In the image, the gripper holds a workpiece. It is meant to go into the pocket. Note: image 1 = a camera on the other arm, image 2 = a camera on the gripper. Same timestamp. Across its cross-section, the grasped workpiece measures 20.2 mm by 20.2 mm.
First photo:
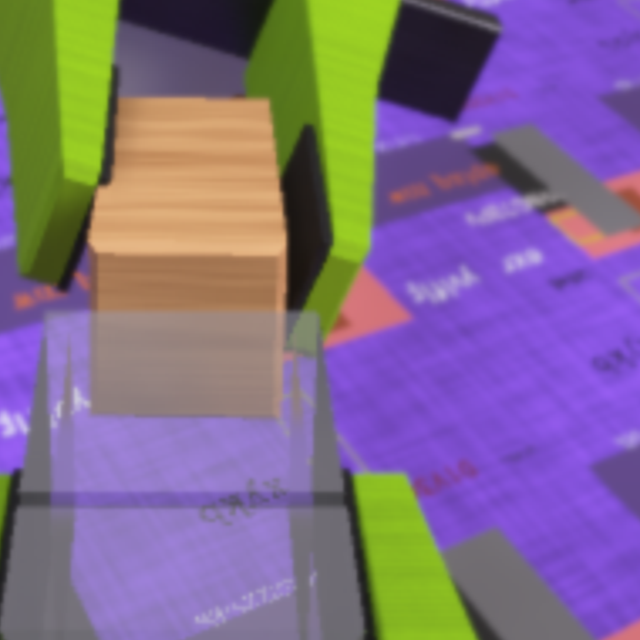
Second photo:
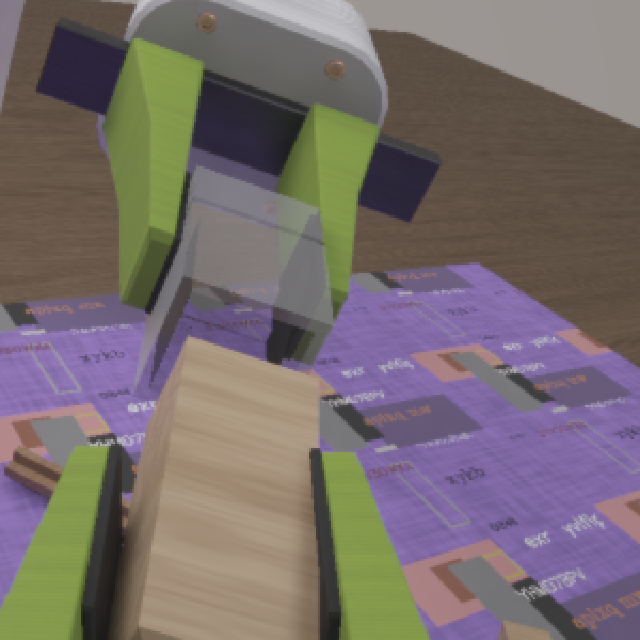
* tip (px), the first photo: [186, 335]
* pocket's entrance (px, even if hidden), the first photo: [181, 422]
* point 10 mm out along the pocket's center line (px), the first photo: [181, 359]
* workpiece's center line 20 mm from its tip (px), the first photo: [188, 250]
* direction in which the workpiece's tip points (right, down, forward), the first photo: [-0.01, 0.27, -0.96]
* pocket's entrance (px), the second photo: [230, 362]
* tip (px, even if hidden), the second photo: [230, 398]
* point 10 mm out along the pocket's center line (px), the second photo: [229, 404]
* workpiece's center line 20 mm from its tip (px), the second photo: [218, 512]
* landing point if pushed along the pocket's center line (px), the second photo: [232, 351]
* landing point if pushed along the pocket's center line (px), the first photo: [186, 404]

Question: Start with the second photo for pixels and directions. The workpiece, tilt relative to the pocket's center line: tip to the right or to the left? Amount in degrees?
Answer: right, 3.0°

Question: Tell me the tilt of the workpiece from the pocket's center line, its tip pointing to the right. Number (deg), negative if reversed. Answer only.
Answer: 3.0

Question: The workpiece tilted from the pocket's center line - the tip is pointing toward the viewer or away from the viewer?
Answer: toward

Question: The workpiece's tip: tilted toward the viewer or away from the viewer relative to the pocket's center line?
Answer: toward

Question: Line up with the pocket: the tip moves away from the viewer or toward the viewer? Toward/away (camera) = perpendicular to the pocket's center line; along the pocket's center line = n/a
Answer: away

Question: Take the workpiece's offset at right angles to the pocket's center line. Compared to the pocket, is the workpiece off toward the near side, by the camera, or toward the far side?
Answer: Toward the near side, 2.1 mm.

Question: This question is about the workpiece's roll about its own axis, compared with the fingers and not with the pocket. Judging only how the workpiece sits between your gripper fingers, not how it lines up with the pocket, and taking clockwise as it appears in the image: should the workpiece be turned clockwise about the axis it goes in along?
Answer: No

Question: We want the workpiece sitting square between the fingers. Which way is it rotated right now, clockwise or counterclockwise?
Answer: Right now it's rotated clockwise, by 18.5°.

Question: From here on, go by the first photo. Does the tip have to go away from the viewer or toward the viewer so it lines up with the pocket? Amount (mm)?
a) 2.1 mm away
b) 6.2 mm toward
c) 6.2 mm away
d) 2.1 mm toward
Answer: a

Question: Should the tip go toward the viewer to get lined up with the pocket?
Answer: no

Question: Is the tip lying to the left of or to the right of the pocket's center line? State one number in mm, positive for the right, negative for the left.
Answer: 0.5
